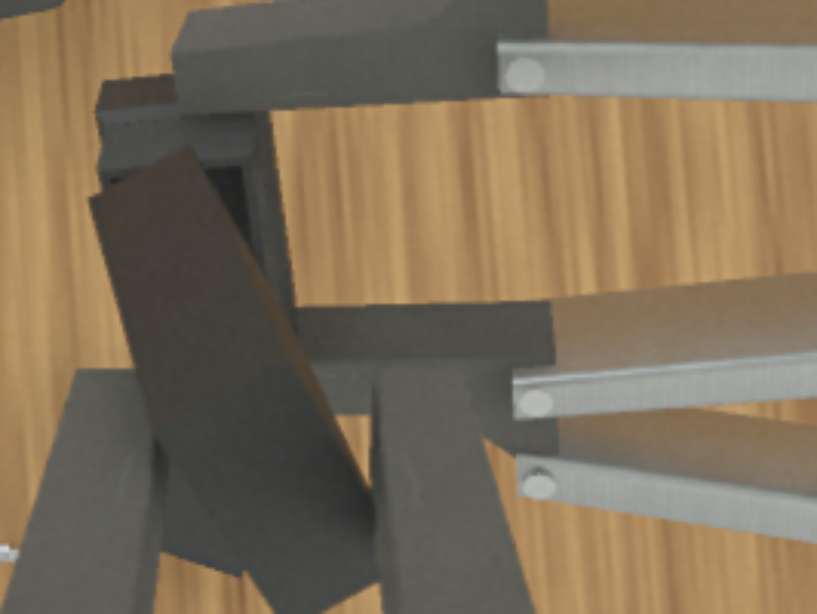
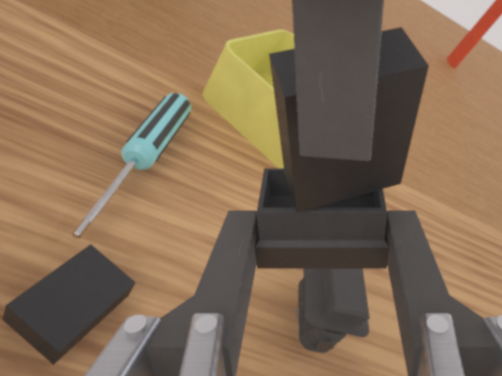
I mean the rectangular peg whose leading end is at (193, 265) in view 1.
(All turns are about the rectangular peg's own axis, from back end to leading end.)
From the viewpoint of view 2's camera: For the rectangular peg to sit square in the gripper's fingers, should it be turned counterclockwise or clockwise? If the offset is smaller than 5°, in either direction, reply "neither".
Clockwise
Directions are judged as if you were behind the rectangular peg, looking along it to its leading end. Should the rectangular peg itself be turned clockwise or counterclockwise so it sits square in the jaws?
Clockwise
